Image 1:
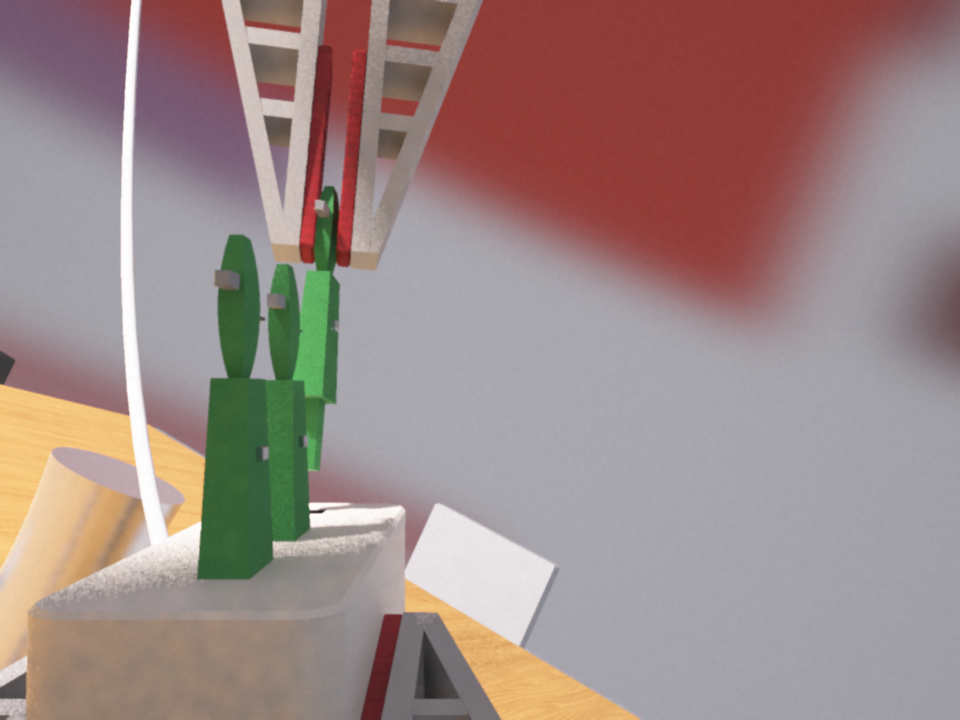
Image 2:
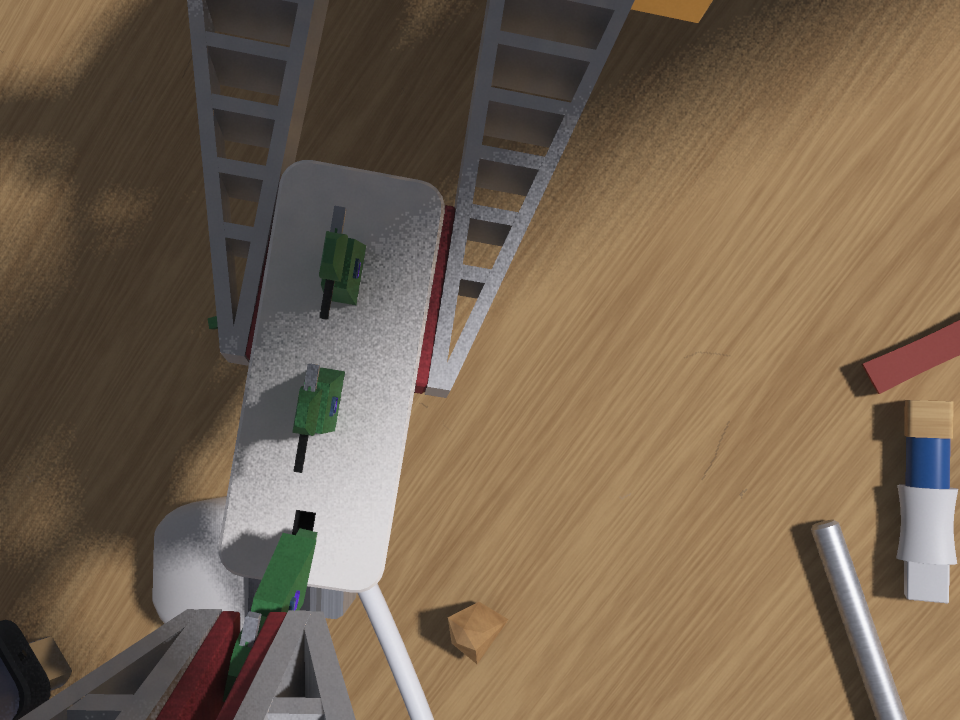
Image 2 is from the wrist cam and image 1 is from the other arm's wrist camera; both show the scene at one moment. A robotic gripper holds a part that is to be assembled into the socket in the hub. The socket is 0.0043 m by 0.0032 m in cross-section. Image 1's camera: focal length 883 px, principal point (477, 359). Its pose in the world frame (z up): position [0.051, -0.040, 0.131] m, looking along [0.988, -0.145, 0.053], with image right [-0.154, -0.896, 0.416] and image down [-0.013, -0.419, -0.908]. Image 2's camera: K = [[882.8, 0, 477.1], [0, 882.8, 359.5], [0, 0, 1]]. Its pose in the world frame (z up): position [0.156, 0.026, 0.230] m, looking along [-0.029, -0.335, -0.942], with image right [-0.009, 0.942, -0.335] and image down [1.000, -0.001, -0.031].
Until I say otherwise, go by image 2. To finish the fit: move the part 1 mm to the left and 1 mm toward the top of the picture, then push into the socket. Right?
No. Tilt the part's tail end 4° to the right and 8° toward the top of the picture, pivoting on its tip. Turn it 3° anticlockwise, as seen from its tail end. Then make that move, and push it straight in.
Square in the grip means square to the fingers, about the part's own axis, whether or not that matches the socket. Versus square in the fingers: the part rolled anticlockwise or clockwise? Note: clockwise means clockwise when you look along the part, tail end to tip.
Clockwise
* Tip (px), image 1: (307, 469)
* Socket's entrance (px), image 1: (314, 511)
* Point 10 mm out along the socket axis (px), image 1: (314, 441)
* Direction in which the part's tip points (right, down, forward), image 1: [-0.05, 0.98, -0.18]
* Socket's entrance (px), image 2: (303, 524)
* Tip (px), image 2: (306, 542)
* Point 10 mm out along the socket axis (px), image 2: (296, 538)
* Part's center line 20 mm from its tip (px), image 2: (278, 597)
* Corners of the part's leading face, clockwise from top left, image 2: (299, 527), (318, 531), (312, 556), (294, 552)
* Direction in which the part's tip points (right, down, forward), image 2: [-0.01, -0.15, 0.99]
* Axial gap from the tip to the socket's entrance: 6 mm
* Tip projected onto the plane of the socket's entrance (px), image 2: (310, 533)
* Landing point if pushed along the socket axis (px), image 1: (307, 510)
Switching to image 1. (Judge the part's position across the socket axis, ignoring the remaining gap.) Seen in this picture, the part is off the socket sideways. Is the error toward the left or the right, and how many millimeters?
Toward the left, 1 mm
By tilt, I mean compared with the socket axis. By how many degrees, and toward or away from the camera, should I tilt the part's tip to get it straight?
8 degrees, away from the camera.
